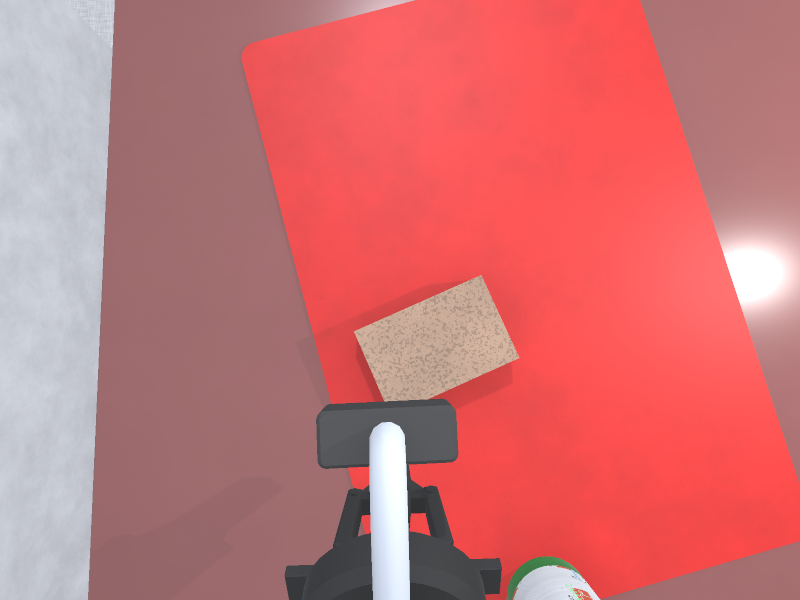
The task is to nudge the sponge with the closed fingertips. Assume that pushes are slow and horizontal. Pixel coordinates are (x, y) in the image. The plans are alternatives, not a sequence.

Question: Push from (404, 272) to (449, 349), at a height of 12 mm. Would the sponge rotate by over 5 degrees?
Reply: Yes

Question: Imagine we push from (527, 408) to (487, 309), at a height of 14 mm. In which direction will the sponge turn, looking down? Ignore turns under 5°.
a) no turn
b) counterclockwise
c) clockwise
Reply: b

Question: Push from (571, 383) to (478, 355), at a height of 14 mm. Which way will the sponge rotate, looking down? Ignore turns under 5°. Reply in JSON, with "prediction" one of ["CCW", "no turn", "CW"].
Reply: {"prediction": "CCW"}

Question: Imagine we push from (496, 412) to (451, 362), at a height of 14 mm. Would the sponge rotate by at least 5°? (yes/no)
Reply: no
